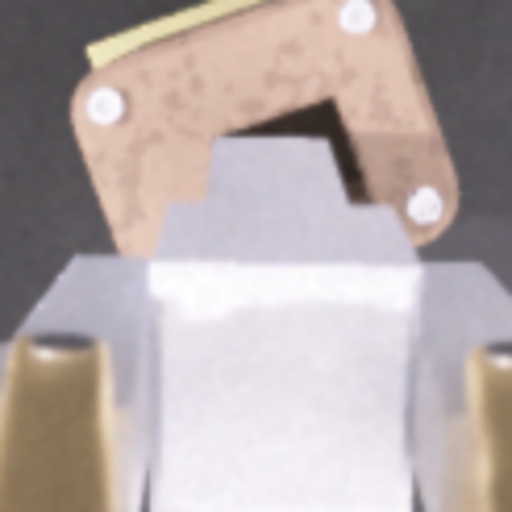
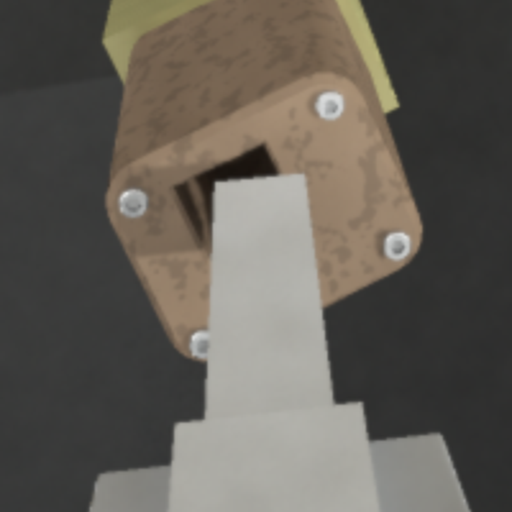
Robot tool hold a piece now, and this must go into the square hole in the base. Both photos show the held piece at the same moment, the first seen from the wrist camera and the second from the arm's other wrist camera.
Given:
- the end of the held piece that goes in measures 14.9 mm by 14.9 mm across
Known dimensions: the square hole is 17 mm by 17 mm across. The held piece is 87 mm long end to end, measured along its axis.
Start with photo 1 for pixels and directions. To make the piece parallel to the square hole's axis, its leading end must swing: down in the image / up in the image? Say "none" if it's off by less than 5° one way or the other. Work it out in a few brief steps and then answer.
Leading end at (269, 192)
50 mm back along its center line: (275, 284)
If it were straight, that would be at (264, 264)
The difference has a component of 19.6 px down in the image
At about 9.63 px/mm, that's 19.6 / 9.63 = 2.0 mm
Its rear end leans asin(2.0 / 50) = 2° that way, so its leading end points up in the image
Final answer: none
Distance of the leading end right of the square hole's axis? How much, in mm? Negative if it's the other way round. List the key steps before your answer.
Leading end at (269, 192), square hole at (296, 174)
Gap along the axis ≈ 7.3 mm
Pushed straight in, it lands at (269, 185)
Its miss has a component of 27.2 px left
Scale that way ≈ 7.25 px/mm
Offset = 27.2 / 7.25 = 3.8 mm
Final answer: -3.8
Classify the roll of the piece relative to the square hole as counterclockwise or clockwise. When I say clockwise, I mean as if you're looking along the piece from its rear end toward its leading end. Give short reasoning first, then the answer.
Across its leading end, its midline runs from (213, 191) to (325, 193)
Matched to the square hole, that would run from (216, 211) to (322, 174)
So it's rolled about 21° clockwise
Final answer: Clockwise
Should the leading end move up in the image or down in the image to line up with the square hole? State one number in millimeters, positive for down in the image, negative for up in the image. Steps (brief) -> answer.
Leading end at (269, 192), square hole at (296, 174)
Gap along the axis ≈ 7.3 mm
Pushed straight in, it lands at (269, 185)
Its miss has a component of 10.7 px down in the image
Scale that way ≈ 7.16 px/mm
Offset = 10.7 / 7.16 = 1.5 mm
Final answer: -1.5
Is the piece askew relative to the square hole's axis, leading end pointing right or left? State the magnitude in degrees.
1° left
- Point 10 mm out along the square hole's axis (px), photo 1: (297, 184)
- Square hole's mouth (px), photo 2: (240, 210)
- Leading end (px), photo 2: (263, 222)
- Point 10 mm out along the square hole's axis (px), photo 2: (241, 243)
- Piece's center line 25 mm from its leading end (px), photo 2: (267, 312)
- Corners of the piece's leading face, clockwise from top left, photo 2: (214, 182), (304, 173), (311, 262), (221, 272)
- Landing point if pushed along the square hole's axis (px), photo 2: (261, 199)
